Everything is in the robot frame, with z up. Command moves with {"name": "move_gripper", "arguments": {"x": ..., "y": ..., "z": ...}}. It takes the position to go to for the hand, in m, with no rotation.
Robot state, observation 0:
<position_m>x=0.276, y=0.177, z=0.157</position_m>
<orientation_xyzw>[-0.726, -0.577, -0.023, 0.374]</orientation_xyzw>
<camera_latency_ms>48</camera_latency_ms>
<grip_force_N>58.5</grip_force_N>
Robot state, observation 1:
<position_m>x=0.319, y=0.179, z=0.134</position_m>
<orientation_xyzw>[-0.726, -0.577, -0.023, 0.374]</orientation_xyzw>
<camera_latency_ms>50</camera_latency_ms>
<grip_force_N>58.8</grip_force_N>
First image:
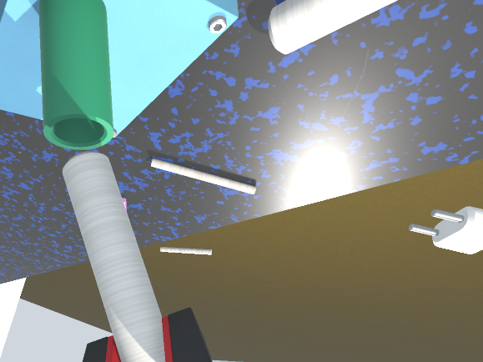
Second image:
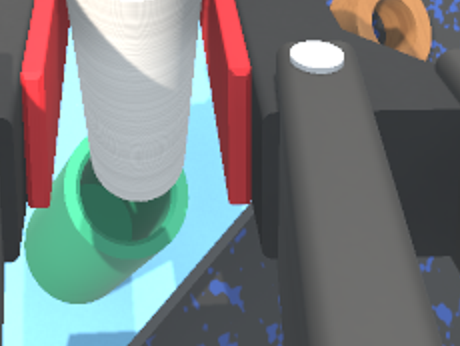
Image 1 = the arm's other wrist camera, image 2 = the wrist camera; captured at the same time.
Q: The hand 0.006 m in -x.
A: {"name": "move_gripper", "arguments": {"x": 0.313, "y": 0.179, "z": 0.134}}
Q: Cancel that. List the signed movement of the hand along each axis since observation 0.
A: x=0.043, y=0.002, z=-0.023
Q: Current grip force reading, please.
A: 58.8 N
